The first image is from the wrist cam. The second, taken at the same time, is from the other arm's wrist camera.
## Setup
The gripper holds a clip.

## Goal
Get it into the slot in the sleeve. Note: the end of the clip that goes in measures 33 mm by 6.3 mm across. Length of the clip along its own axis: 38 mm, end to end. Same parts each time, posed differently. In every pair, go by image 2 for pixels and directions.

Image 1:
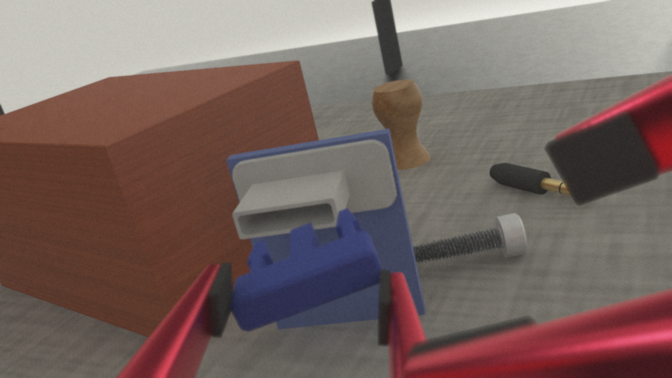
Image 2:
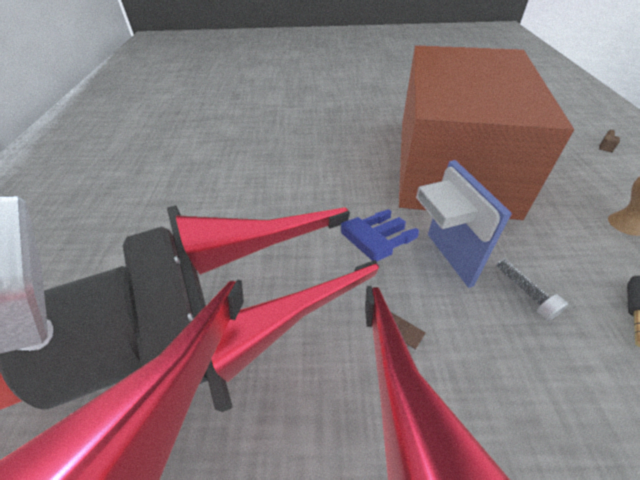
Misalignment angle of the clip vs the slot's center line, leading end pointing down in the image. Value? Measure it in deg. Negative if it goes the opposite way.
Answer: -7

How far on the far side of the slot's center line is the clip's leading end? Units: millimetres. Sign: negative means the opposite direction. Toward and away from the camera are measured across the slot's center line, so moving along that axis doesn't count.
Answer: -17

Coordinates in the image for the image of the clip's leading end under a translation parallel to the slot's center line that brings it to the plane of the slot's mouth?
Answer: (444, 212)

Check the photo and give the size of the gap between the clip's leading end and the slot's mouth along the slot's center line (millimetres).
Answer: 32 mm

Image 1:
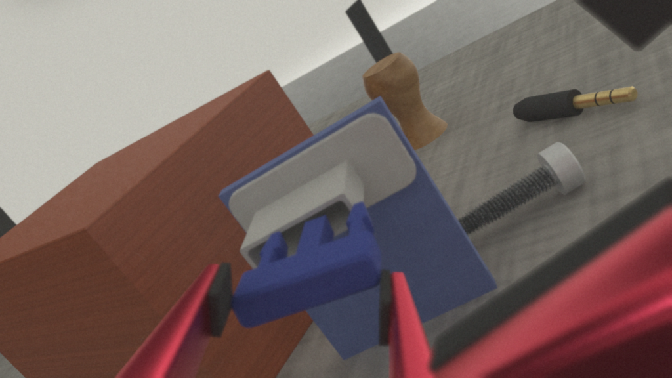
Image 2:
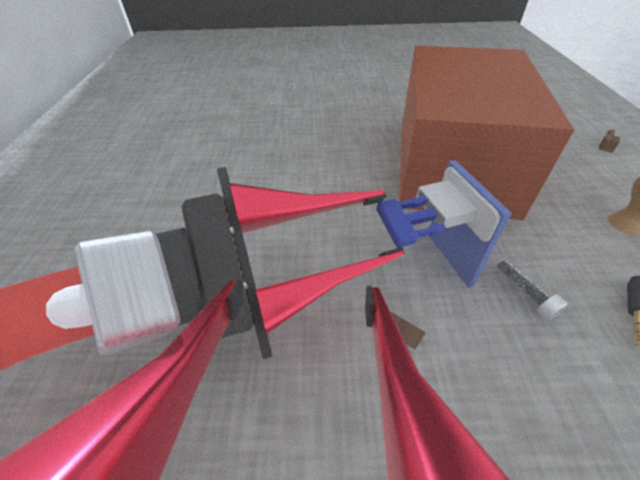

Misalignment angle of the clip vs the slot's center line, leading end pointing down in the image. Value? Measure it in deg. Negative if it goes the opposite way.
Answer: 1

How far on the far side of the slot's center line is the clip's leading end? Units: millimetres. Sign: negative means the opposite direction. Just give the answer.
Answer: -5

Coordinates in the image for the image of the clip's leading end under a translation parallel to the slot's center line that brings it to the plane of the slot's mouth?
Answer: (435, 213)

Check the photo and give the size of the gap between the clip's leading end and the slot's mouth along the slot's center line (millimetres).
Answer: 1 mm
